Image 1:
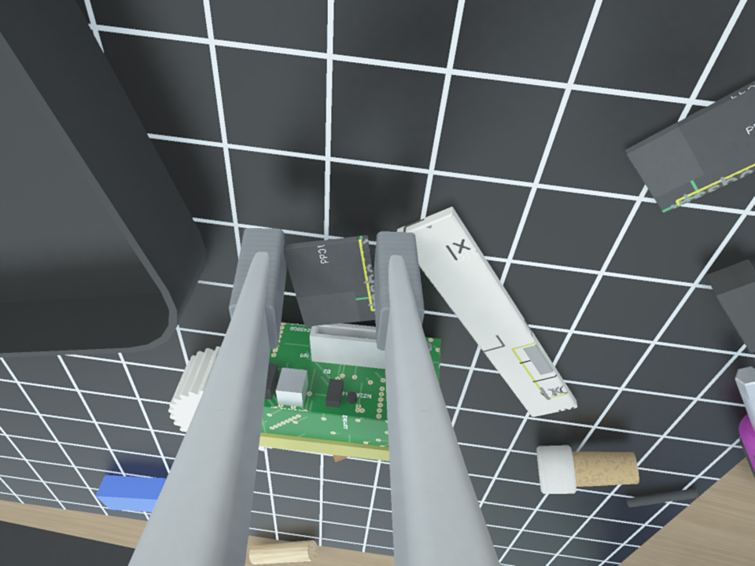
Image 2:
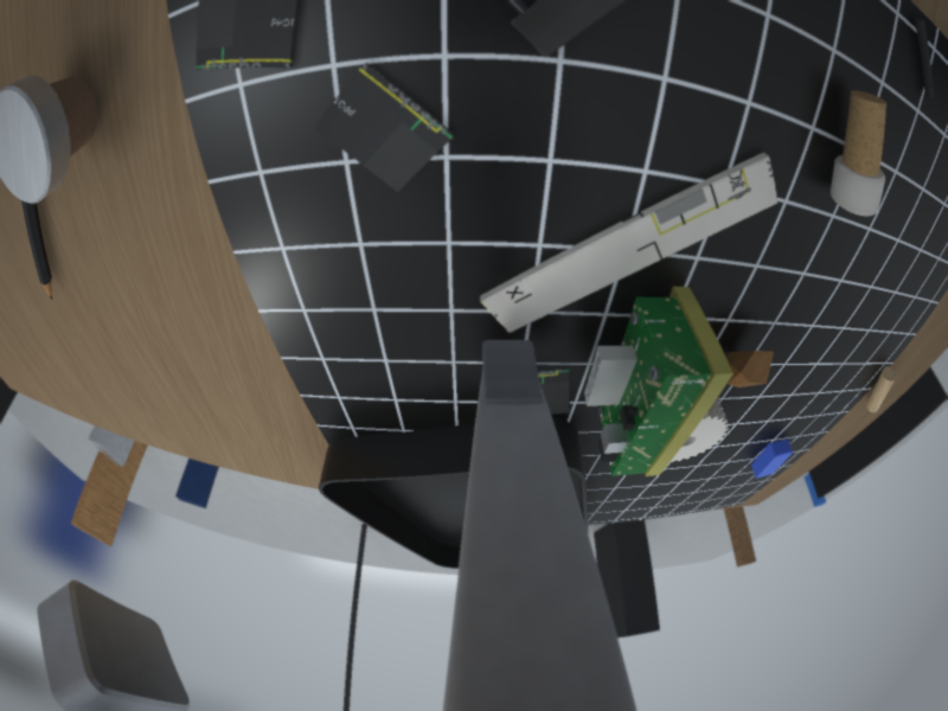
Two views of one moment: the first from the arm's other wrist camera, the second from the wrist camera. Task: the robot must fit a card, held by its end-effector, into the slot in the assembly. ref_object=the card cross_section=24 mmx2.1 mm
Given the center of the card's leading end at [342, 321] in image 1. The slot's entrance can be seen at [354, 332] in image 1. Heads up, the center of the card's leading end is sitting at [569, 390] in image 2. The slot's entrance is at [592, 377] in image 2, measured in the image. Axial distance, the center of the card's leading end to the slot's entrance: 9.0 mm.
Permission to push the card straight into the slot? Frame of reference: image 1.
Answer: No. Tilt the card's back end 8° to the right and 4° nearer to the camera, pivoting on its leading end. Turn it 8° clockwise, as seen from its back end. Shift the card 3.6 mm to the right and 2.6 mm further from the camera. Then slide it straight in.

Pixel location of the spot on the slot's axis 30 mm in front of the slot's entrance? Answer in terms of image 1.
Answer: [354, 267]

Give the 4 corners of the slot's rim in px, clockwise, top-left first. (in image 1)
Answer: [317, 325], [392, 332], [391, 340], [316, 332]

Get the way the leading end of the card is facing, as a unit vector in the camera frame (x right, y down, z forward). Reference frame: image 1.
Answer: [0.12, 0.74, 0.67]

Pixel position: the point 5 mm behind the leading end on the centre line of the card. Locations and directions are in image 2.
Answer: [556, 391]

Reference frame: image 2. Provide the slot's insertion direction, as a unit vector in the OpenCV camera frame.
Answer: [1.00, -0.02, -0.03]

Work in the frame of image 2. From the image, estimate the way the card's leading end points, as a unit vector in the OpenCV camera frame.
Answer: [0.98, -0.09, -0.18]

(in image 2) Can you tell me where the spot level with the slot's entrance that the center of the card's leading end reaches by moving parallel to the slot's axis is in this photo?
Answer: [592, 389]

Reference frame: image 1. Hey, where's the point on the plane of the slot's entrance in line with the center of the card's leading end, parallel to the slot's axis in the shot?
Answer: [343, 338]

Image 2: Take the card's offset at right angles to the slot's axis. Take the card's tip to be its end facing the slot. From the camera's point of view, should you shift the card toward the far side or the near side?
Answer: The near side

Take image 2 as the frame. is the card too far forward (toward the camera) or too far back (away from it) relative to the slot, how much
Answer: too far back, 0.7 mm
